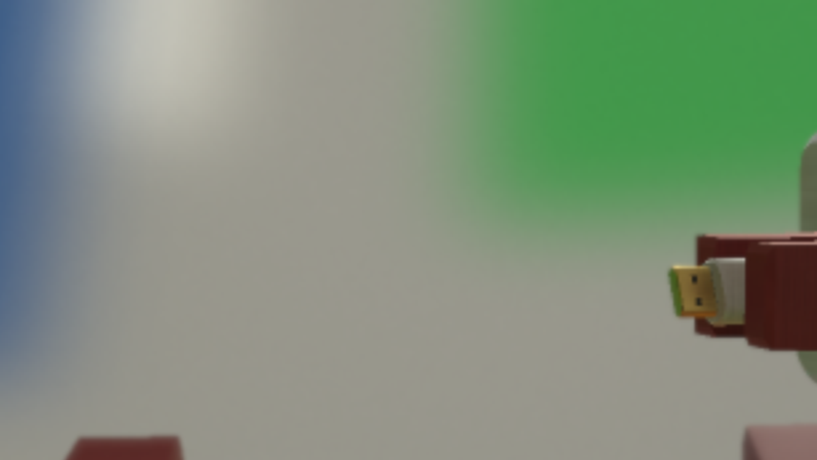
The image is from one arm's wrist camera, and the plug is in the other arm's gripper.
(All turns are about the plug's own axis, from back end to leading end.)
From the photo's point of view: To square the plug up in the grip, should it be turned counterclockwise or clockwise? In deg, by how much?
clockwise, 20°
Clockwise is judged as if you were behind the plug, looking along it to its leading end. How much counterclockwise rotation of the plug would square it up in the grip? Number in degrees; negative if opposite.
+20
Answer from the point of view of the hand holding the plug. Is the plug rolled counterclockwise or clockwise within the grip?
clockwise
